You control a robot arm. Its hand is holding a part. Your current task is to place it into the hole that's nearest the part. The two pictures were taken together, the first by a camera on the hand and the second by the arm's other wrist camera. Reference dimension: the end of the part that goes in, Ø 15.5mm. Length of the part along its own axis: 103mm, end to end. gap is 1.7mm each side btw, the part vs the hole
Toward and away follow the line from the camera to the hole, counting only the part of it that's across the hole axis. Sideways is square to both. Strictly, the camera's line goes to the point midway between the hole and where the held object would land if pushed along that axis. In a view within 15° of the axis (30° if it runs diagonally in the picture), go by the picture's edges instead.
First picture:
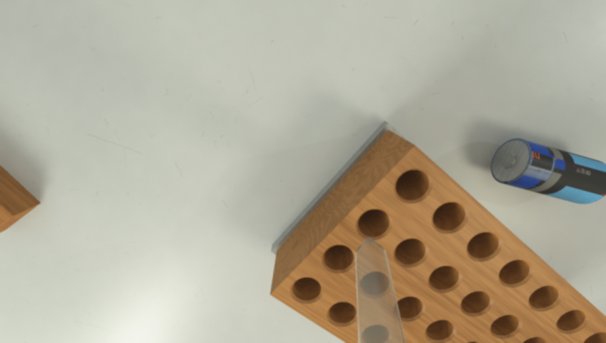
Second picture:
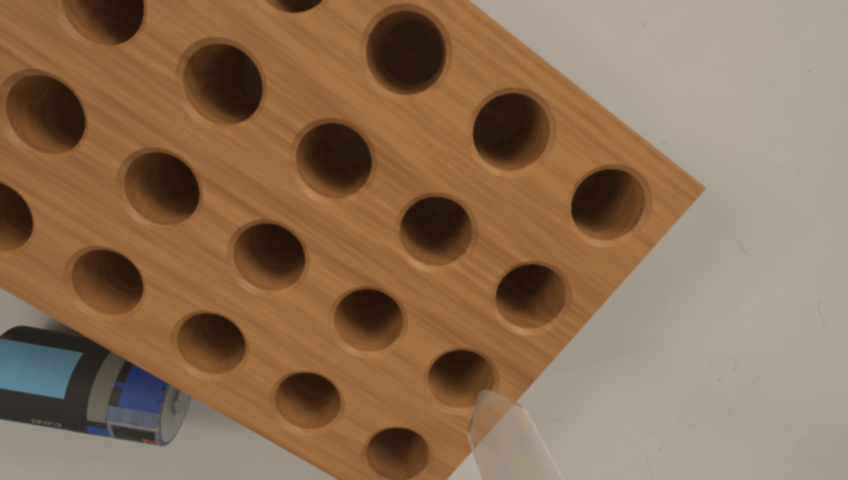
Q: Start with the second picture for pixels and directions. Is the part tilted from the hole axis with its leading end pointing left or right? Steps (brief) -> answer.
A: Leading end at (485, 396)
30 mm back along its center line: (519, 474)
If it were straight, that would be at (497, 477)
The difference has a component of 22.3 px right
At about 4.78 px/mm, that's 22.3 / 4.78 = 4.7 mm
Its back end leans asin(4.7 / 30) = 9° that way, so its leading end points left
Answer: Left

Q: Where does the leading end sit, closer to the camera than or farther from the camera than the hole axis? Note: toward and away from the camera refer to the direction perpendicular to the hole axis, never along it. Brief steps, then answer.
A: The second picture: leading end at (485, 396), hole at (461, 382)
The first picture: leading end at (368, 240), hole at (374, 224)
Let g be the gap along the axis, d the offset away from the second picture's camera, and s the offset to the right in the second picture
s ≈ 6.0 mm
In the second picture it looks 3.9 mm out along the axis: 0.53 g + 0.85 d - 0.03 s = 3.9
In the first picture it looks 6.6 mm out along the axis: 0.54 g - 0.77 d - 0.34 s = 6.6
Solving: g = 12.1 mm, d = -2.7 mm
Answer: Closer

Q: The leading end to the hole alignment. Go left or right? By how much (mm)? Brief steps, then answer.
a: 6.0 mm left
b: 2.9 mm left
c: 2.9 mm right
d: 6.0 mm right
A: Leading end at (485, 396), hole at (461, 382)
Gap along the axis ≈ 12.1 mm
Pushed straight in, it lands at (481, 371)
Its miss has a component of 21.4 px right
Scale that way ≈ 3.58 px/mm
Offset = 21.4 / 3.58 = 6.0 mm
Answer: a
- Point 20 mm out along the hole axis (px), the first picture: (383, 243)
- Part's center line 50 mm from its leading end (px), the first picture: (378, 313)
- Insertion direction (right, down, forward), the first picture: [0.00, -0.32, 0.95]
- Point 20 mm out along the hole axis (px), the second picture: (464, 426)
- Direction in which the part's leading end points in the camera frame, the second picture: [-0.16, -0.30, 0.94]
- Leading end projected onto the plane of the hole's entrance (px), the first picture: (364, 229)
